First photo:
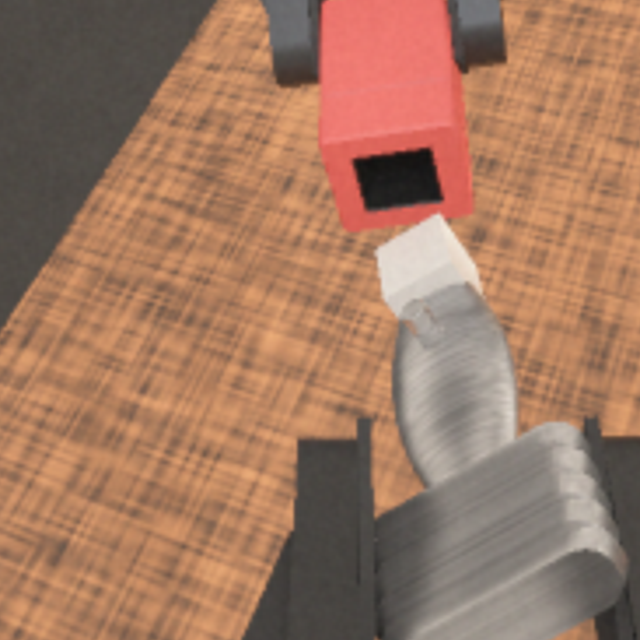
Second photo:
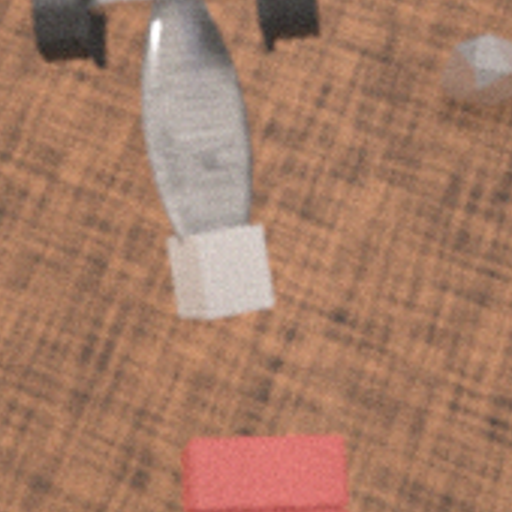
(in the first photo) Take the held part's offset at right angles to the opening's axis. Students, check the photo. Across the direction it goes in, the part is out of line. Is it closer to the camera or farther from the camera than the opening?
Closer

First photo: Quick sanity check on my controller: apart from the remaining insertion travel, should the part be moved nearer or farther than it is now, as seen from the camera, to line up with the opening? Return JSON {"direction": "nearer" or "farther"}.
{"direction": "farther"}

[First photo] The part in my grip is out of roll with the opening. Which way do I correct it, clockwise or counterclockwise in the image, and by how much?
Clockwise, by 20°.

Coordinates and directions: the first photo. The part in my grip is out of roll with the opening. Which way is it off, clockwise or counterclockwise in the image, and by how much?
Counterclockwise, by 20°.

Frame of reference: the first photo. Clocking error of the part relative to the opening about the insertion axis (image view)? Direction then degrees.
CCW 20 deg

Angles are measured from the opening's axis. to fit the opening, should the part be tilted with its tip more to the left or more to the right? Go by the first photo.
right

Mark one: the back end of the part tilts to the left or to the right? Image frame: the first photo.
right

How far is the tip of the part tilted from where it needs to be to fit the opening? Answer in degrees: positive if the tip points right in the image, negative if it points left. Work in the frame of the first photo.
-5°

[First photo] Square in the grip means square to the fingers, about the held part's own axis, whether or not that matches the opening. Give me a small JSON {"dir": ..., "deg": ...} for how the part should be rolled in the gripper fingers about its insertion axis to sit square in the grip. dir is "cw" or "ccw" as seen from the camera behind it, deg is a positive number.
{"dir": "cw", "deg": 32}

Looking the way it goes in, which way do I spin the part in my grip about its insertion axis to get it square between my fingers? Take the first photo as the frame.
Clockwise

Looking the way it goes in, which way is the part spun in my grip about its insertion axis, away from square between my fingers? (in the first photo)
Counterclockwise

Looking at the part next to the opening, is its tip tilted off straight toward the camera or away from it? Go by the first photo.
Its tip is tilted off away from the camera.

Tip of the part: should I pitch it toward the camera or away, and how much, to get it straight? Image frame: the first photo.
Toward, 15°

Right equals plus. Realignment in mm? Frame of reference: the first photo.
-2.5 mm

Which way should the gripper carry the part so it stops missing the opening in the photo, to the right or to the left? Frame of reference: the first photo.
It should carry it to the left.

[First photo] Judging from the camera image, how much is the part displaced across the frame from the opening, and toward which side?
2.5 mm toward the right
